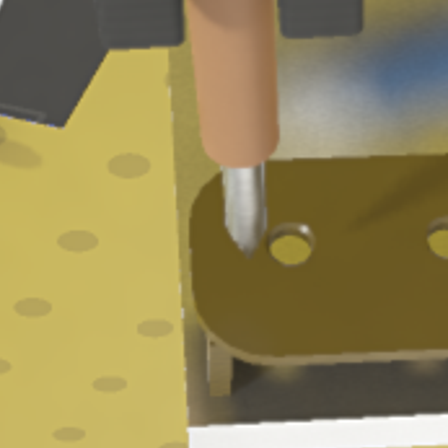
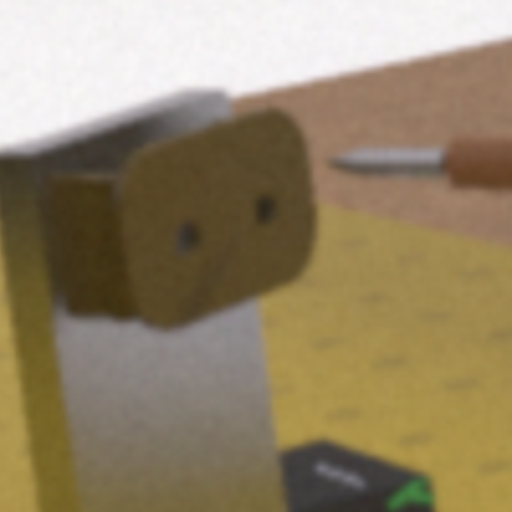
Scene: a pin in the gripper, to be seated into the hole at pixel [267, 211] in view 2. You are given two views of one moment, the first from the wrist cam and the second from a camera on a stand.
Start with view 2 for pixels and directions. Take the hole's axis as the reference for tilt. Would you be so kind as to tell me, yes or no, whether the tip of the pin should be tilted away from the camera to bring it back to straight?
Yes

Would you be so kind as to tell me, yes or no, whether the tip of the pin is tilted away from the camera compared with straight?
No

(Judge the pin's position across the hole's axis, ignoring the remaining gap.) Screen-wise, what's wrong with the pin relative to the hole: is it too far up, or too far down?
It's too far up on the screen.

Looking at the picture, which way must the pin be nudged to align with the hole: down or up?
Down

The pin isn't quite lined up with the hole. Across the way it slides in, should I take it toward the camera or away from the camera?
toward

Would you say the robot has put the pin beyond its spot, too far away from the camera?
Yes
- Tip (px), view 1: (249, 256)
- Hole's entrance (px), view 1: (291, 244)
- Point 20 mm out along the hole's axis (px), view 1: (297, 161)
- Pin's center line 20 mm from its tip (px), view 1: (243, 169)
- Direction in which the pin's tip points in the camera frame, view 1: [-0.01, 0.45, 0.89]
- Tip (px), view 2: (325, 162)
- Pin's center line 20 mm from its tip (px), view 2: (424, 163)
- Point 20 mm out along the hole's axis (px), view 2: (359, 214)
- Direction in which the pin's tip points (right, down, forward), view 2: [-0.73, 0.04, 0.69]
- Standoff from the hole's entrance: 9 mm
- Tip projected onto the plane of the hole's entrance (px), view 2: (283, 161)
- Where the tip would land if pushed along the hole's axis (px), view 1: (248, 291)
